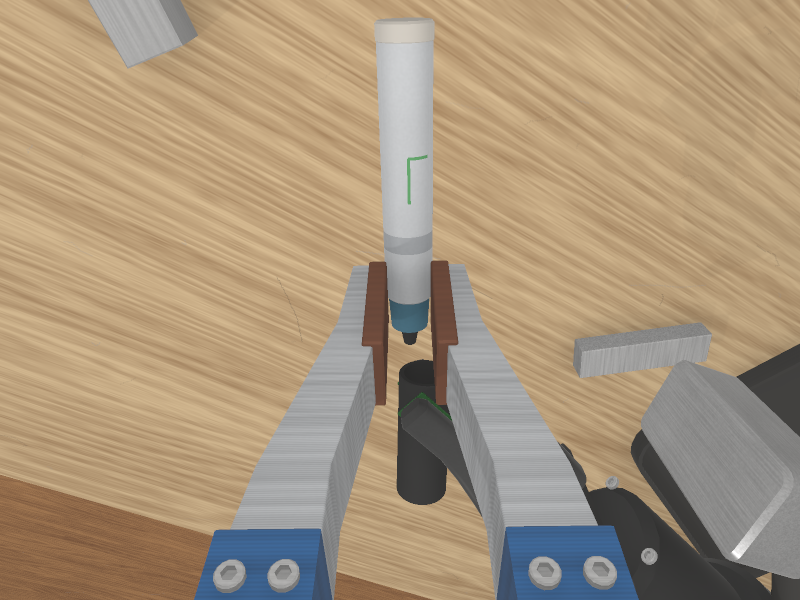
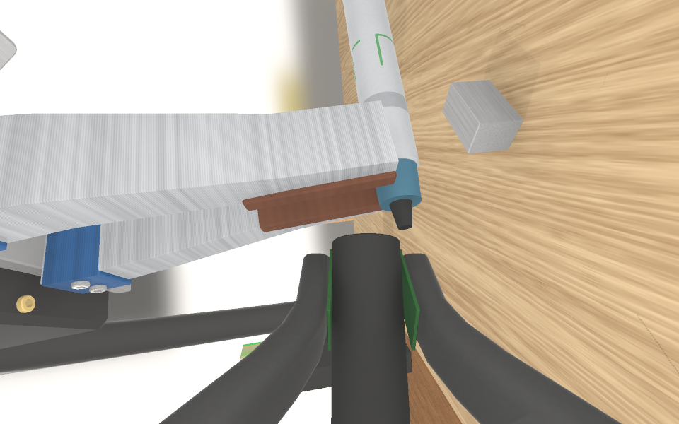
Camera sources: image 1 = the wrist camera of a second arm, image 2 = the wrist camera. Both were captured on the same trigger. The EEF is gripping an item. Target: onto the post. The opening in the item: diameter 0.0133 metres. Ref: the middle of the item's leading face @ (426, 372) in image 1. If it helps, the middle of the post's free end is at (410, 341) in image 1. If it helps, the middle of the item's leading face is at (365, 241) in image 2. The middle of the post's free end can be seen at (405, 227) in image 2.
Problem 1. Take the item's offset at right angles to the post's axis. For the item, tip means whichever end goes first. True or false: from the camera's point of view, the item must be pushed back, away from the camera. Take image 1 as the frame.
True
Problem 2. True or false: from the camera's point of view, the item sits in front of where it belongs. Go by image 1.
True
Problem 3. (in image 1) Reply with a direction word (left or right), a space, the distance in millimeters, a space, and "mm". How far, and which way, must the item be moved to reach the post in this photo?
left 5 mm
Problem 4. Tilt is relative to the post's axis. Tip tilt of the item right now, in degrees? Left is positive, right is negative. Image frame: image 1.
-2°
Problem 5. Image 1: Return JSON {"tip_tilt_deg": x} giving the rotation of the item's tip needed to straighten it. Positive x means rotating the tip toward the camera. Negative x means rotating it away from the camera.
{"tip_tilt_deg": 6}
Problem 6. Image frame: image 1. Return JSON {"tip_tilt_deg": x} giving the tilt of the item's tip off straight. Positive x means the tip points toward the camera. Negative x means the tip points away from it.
{"tip_tilt_deg": -6}
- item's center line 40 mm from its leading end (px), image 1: (421, 478)
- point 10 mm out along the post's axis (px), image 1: (410, 367)
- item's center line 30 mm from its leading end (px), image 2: (369, 376)
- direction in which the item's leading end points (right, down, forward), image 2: [0.00, -0.95, 0.32]
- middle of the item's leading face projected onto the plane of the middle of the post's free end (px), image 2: (363, 226)
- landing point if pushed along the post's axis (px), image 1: (425, 361)
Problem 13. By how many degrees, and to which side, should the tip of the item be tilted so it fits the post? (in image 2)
6° to the left
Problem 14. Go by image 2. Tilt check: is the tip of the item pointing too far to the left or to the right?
right
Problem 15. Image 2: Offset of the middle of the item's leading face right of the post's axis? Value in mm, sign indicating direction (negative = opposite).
-10
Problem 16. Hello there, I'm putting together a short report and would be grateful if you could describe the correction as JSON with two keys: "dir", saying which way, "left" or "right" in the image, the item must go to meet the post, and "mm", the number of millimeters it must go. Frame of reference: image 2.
{"dir": "right", "mm": 10}
